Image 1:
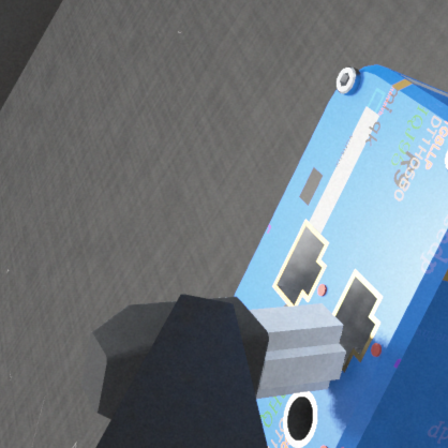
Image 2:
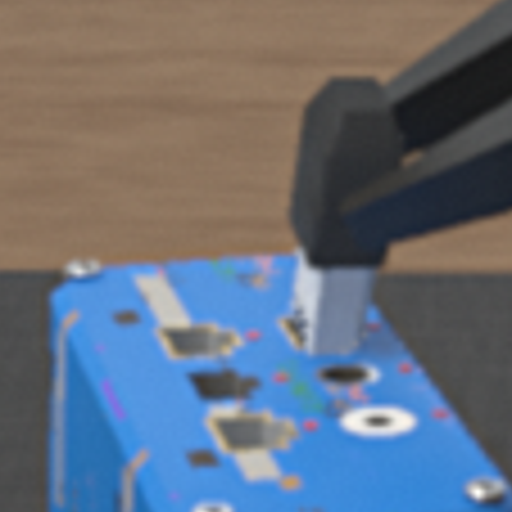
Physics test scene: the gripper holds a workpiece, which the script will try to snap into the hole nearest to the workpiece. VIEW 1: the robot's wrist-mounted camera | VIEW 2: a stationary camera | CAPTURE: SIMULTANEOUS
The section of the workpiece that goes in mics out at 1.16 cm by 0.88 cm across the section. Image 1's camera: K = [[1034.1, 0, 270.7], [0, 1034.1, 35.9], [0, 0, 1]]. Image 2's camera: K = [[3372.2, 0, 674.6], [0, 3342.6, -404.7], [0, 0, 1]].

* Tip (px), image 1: (326, 345)
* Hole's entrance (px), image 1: (349, 320)
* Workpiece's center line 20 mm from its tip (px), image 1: (216, 358)
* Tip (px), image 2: (322, 332)
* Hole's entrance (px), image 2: (316, 331)
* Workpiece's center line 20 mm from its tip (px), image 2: (341, 213)
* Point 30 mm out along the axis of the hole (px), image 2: (320, 131)
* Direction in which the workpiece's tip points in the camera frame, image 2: [-0.17, 0.92, 0.35]
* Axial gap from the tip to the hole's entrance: 1.8 mm
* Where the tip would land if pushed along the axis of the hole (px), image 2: (322, 344)
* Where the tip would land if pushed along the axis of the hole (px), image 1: (334, 347)

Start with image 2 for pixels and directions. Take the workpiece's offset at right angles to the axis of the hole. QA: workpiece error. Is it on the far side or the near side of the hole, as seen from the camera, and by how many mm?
Near side, 5.3 mm

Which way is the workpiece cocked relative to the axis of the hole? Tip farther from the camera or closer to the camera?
Farther

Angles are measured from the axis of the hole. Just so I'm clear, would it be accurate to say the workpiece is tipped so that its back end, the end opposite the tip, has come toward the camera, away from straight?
Yes

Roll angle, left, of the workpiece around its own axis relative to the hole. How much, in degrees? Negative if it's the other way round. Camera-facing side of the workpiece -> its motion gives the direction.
-0.8

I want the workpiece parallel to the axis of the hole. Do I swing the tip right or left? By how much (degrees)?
6.2° right

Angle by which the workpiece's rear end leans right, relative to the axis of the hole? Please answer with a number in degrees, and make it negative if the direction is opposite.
6.2

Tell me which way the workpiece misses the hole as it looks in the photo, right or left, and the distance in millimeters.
Right, 0.9 millimeters
